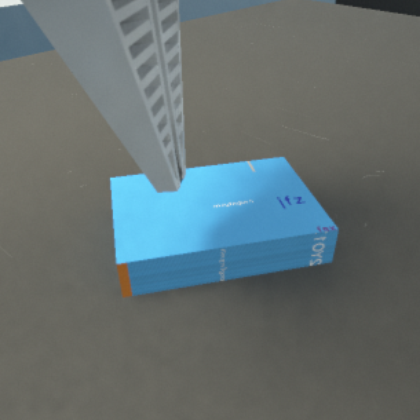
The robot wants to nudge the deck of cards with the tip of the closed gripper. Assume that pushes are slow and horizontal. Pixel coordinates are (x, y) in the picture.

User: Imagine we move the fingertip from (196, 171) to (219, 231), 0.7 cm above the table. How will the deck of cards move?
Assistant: It slides along with almost no turn.
